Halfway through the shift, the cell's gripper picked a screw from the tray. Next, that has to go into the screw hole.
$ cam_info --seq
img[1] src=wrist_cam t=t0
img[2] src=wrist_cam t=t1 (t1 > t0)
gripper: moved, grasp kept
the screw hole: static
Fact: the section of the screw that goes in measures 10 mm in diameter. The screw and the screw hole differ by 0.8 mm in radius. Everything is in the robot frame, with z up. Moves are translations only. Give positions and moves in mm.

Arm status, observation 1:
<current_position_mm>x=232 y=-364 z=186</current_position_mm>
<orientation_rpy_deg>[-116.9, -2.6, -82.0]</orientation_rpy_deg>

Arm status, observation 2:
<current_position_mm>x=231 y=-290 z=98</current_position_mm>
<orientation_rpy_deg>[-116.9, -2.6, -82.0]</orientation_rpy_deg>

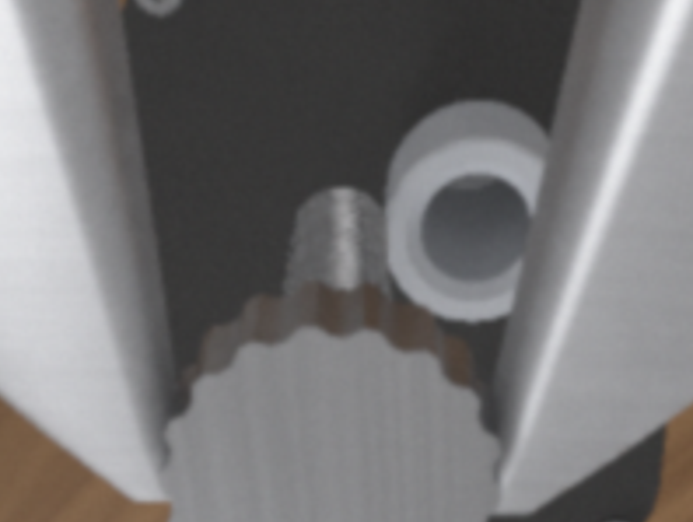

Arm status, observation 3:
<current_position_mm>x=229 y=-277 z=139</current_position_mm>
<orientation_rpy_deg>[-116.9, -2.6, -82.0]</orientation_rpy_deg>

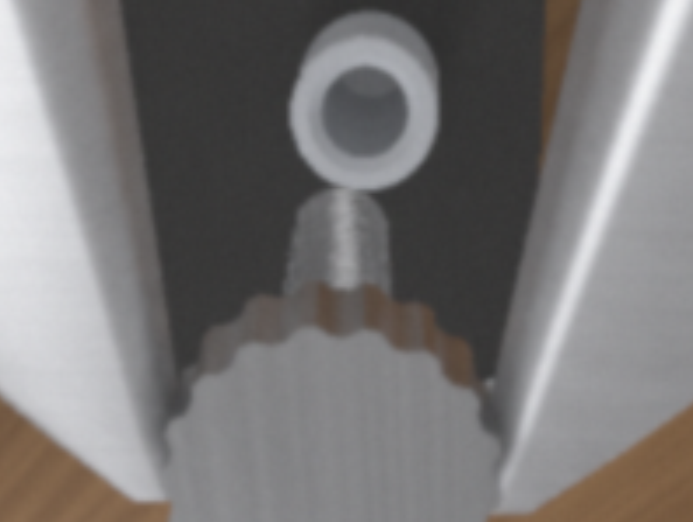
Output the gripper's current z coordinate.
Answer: 139 mm
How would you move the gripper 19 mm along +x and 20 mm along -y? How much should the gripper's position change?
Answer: x=19 y=-20 z=0
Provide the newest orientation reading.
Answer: [-116.9, -2.6, -82.0]
